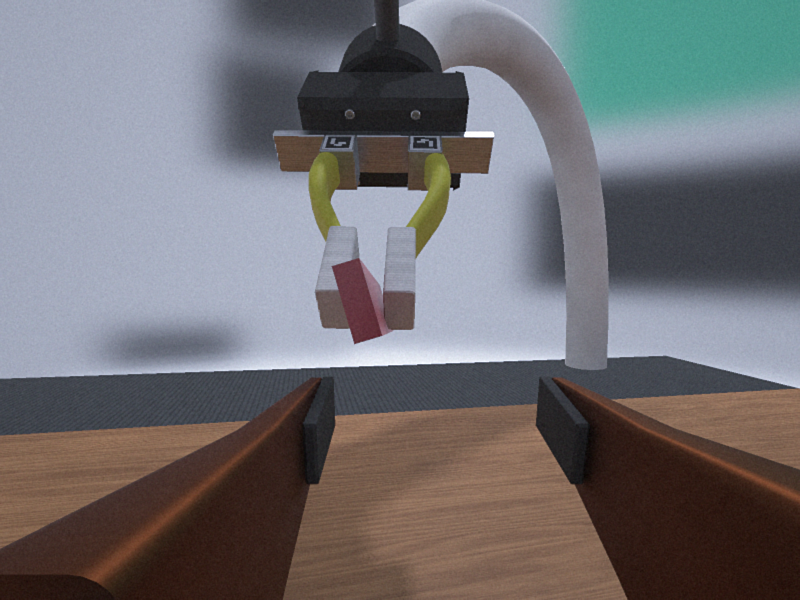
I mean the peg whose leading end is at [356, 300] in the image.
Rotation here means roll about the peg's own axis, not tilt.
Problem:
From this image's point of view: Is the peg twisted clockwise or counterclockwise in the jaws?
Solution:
Counterclockwise
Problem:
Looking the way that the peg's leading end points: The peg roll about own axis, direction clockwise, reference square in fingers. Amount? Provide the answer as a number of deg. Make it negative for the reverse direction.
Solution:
+17.7
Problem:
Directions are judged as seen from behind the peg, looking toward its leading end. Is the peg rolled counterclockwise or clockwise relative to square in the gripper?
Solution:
Clockwise
